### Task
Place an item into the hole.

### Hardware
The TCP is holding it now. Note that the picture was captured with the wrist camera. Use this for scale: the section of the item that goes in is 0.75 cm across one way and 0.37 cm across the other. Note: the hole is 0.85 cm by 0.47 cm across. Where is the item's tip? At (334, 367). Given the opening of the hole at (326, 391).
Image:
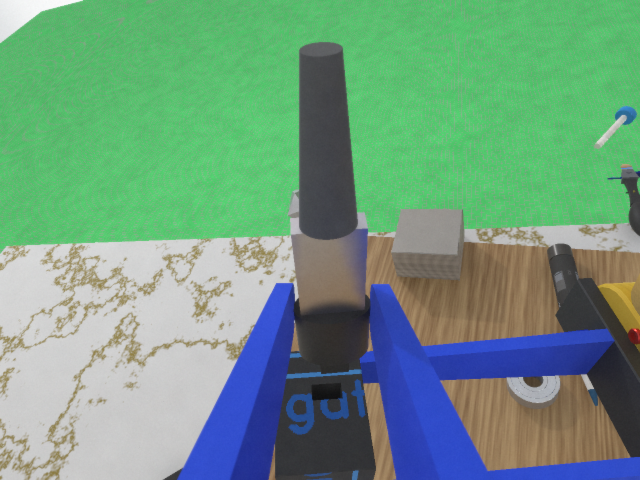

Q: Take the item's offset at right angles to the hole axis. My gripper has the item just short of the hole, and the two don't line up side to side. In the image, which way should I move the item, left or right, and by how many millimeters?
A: Left, 1.9 mm
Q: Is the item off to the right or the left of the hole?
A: It's off to the right.
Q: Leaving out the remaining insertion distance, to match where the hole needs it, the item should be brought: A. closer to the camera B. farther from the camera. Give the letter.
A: A
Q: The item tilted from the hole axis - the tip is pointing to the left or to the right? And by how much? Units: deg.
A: Right, 2.5°
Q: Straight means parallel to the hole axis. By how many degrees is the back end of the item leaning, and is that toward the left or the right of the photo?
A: 2.5°, toward the left.
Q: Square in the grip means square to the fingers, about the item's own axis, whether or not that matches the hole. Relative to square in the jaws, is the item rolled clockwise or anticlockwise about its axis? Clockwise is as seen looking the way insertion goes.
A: Anticlockwise
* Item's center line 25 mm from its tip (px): (332, 311)
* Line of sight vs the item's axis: 29.3°
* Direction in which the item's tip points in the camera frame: [0.04, 0.71, 0.71]
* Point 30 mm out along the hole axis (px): (328, 331)
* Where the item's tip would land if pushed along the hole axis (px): (333, 385)
